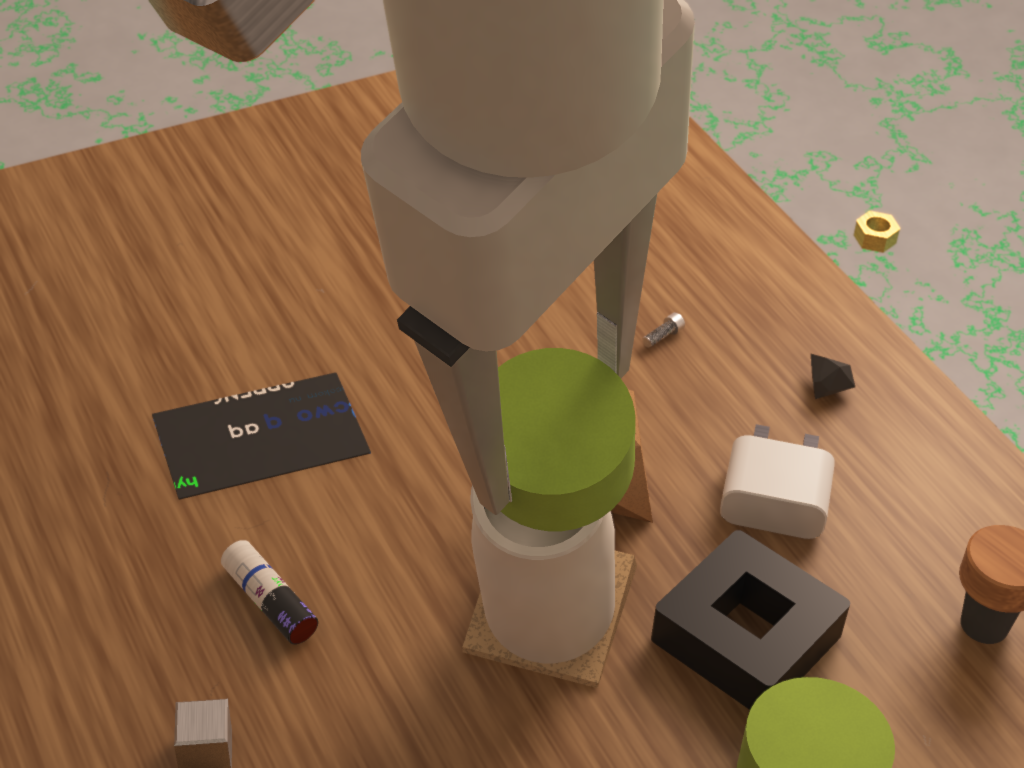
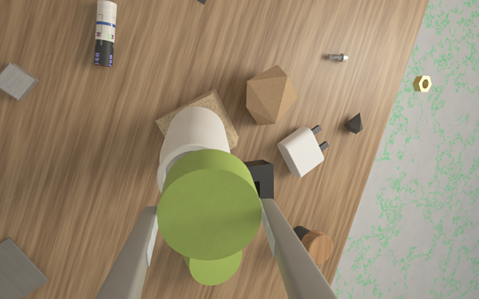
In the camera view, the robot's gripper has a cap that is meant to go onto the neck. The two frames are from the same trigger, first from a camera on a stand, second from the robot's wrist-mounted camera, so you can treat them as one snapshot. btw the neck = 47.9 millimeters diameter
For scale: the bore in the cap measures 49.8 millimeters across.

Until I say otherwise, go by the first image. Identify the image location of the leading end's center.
[555, 459]
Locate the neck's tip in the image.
[538, 495]
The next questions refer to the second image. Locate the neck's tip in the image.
[194, 179]
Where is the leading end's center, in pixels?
[209, 190]
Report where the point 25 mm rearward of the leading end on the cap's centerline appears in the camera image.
[210, 212]
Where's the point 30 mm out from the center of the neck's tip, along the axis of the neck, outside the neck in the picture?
[193, 202]
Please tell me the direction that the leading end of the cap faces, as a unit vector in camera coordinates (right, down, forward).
[-0.11, -0.32, 0.94]
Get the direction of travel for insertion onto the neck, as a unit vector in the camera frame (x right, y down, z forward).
[-0.11, -0.32, 0.94]
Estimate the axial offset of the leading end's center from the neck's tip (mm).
15.5 mm
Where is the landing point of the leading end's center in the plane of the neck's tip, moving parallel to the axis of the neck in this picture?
[208, 179]
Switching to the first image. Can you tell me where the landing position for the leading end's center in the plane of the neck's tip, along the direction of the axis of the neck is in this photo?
[557, 478]
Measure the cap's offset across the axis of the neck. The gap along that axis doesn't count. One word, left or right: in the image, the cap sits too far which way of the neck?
right
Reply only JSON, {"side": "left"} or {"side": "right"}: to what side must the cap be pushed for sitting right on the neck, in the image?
{"side": "left"}
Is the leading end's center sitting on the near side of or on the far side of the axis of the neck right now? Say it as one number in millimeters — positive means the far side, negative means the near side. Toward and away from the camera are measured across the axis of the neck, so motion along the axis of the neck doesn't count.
5.7
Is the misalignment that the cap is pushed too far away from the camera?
Yes
